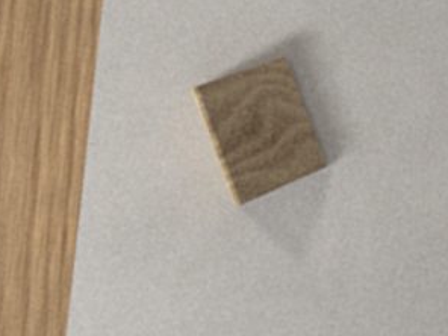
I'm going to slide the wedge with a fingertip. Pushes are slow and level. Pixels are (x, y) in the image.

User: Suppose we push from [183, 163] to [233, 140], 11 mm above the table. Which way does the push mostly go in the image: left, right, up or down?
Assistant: right

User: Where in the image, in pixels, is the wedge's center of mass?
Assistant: [247, 133]

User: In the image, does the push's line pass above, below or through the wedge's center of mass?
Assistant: Through it

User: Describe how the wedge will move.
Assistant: It slides along with almost no turn.
